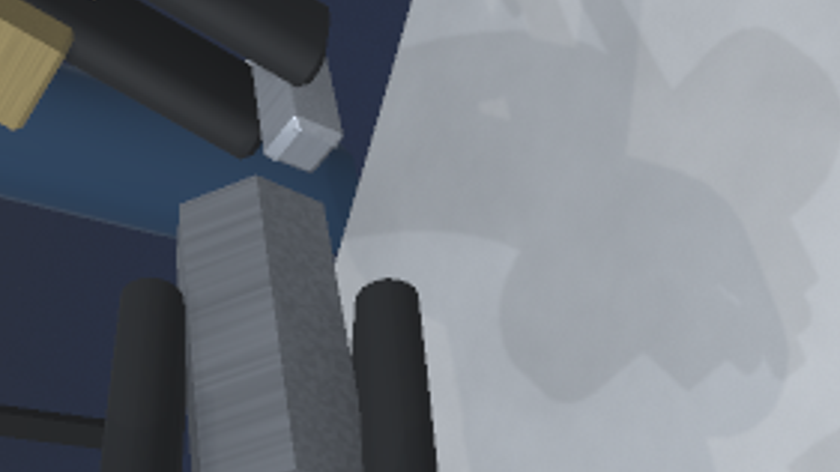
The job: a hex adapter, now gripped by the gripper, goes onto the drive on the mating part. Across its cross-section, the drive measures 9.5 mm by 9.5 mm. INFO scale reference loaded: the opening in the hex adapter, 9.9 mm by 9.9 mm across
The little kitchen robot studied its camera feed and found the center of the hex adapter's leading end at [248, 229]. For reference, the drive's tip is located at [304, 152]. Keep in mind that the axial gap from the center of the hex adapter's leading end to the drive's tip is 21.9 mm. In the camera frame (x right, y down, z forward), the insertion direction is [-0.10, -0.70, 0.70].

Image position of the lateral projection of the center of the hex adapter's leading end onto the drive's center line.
[322, 256]
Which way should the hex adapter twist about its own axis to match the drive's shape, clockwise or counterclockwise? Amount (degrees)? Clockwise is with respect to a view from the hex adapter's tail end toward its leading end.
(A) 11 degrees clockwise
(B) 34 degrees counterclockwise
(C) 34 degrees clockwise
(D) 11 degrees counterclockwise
B
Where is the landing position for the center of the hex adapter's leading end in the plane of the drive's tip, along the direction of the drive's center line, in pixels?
[236, 123]
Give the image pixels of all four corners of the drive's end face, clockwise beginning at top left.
[297, 127], [338, 143], [311, 175], [270, 160]
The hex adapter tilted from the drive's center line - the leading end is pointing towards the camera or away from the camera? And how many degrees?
Towards, 2 degrees
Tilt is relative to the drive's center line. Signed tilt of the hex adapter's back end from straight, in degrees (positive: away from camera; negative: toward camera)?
+2°
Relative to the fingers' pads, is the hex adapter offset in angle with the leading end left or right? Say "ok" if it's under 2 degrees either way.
Left
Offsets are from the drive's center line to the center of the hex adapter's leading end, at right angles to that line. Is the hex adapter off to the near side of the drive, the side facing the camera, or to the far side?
near
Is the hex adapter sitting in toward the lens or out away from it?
in
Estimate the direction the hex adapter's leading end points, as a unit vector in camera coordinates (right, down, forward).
[-0.10, -0.72, 0.68]
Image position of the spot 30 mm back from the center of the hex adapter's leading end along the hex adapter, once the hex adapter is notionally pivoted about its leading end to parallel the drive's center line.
[269, 408]
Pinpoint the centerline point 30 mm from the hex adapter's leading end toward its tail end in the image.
[270, 412]
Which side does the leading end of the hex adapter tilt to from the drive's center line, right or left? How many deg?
0 degrees
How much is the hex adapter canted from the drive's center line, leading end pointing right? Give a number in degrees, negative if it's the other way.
0
